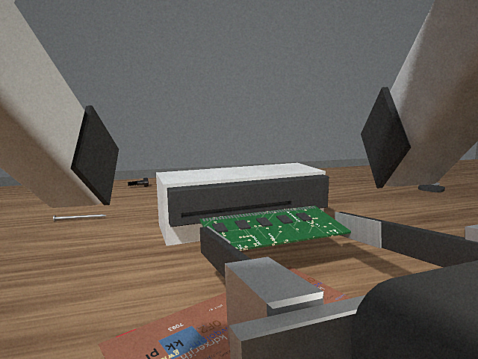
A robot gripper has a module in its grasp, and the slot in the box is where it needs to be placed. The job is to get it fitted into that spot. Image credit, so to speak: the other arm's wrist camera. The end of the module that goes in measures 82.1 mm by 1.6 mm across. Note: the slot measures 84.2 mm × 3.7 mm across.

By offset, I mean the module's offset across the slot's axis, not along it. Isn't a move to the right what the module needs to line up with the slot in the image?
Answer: No
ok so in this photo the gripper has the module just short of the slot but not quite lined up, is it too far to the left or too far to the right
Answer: too far to the right
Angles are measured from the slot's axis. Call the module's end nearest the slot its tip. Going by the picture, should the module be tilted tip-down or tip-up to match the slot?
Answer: tip-down
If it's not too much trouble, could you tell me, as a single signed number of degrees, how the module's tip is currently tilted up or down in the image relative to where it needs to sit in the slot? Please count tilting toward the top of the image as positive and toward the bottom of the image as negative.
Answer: +7.8°
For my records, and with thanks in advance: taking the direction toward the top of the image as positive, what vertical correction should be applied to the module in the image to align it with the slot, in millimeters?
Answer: -4.4 mm
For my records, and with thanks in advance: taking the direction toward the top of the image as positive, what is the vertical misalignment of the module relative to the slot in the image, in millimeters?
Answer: +4.4 mm
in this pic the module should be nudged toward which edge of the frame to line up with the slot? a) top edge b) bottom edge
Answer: b
